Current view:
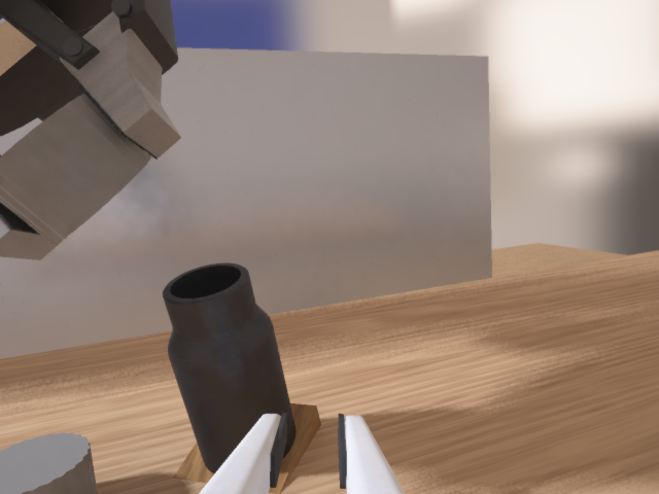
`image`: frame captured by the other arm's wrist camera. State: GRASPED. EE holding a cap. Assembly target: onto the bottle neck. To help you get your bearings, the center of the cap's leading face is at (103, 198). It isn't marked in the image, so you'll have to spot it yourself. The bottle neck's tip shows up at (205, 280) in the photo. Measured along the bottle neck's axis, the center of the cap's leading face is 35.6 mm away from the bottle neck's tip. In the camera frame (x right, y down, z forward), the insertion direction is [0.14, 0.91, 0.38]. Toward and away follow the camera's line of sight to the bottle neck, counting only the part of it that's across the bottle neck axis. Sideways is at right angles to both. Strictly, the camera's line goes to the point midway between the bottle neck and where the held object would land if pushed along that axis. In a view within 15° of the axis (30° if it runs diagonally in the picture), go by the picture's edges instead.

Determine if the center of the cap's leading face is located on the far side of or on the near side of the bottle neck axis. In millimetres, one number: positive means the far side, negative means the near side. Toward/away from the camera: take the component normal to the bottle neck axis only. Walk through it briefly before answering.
Leading end at (103, 198), bottle neck at (205, 280)
Gap along the axis ≈ 35.6 mm
Pushed straight on, it lands at (142, 311)
Its miss has a component of 10.9 px to the near side
Scale that way ≈ 1.29 px/mm
Offset = 10.9 / 1.29 = 8.4 mm
=> -8.4
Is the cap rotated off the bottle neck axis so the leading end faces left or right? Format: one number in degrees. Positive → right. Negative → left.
29
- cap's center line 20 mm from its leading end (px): (40, 141)
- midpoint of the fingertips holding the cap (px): (91, 190)
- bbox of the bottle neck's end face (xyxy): [163, 263, 246, 301]
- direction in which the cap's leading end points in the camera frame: [0.59, 0.68, 0.44]
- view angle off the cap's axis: 86 deg
